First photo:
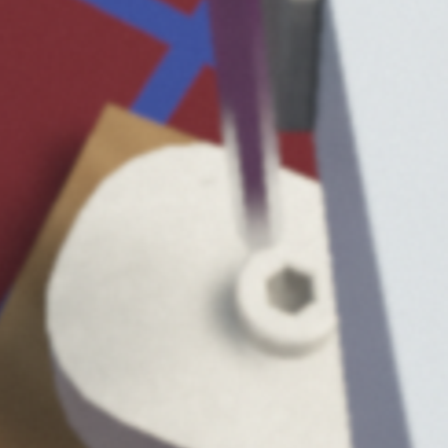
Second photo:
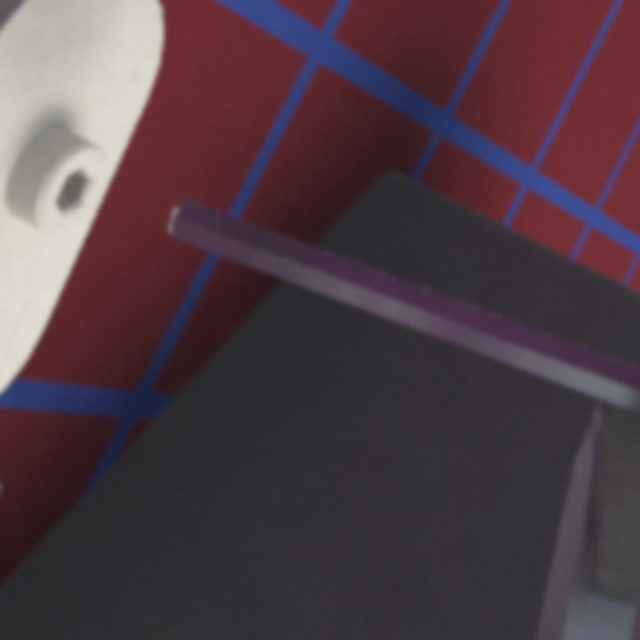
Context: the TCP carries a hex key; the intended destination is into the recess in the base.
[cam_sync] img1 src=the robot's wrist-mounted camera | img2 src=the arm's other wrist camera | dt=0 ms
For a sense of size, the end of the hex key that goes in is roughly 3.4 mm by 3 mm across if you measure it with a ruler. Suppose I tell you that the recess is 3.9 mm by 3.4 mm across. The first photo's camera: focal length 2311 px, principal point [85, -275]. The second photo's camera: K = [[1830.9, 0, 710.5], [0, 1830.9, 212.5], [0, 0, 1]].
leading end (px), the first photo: [260, 233]
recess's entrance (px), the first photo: [289, 289]
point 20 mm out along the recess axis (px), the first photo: [297, 166]
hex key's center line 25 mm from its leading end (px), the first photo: [237, 26]
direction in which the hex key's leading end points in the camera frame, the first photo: [0.11, 0.67, 0.74]
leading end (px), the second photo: [179, 218]
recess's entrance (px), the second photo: [75, 190]
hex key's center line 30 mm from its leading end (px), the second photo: [539, 352]
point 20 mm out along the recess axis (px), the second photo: [288, 302]
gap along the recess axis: 9 mm
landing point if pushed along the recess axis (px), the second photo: [79, 166]
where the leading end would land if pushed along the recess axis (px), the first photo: [258, 288]
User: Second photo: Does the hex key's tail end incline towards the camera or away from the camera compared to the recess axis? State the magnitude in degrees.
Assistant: away, 2.0°
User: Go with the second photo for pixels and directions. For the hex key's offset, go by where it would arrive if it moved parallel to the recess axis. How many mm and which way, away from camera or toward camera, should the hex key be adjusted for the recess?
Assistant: 1 mm away from the camera.
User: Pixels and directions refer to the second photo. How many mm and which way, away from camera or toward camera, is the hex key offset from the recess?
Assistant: 1 mm toward the camera.
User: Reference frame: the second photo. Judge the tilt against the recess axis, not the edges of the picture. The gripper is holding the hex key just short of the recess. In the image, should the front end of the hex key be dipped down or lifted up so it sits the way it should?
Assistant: up
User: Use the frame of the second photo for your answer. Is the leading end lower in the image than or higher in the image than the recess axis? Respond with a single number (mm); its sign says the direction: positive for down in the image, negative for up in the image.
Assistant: -2
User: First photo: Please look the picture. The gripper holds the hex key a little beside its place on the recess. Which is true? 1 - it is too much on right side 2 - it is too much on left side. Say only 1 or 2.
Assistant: 2
